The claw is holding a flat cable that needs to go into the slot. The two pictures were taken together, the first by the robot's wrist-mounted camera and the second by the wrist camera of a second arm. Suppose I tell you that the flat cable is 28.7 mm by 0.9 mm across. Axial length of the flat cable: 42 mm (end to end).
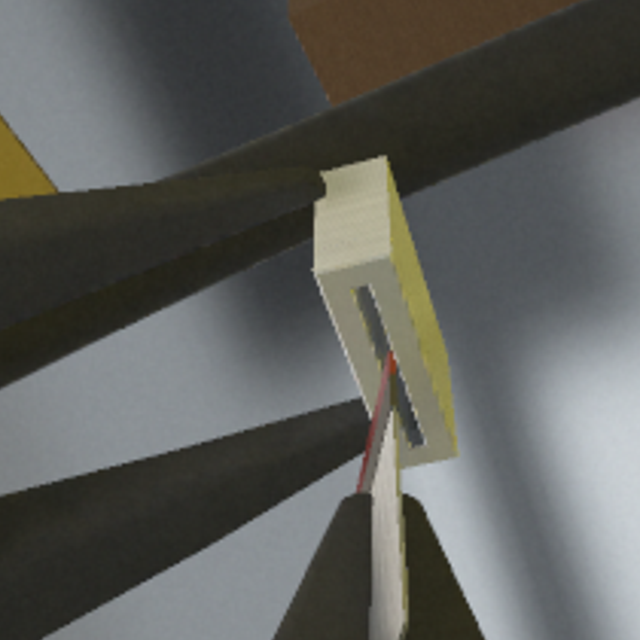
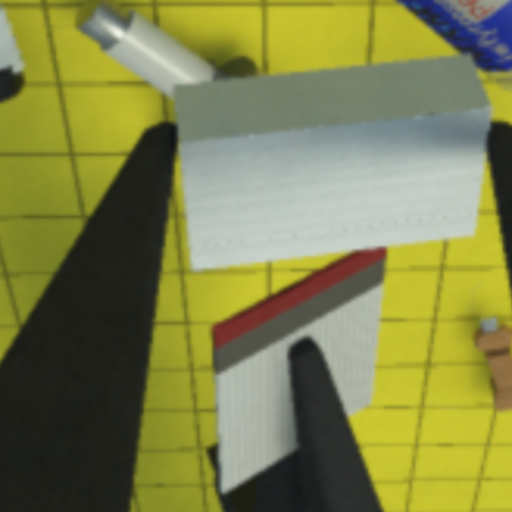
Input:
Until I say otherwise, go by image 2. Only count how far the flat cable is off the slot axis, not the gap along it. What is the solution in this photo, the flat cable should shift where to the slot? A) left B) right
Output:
B
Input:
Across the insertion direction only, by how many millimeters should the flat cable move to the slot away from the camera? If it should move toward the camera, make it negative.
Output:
+4.6 mm
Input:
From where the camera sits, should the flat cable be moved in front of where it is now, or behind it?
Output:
behind
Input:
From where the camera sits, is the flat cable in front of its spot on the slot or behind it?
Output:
in front
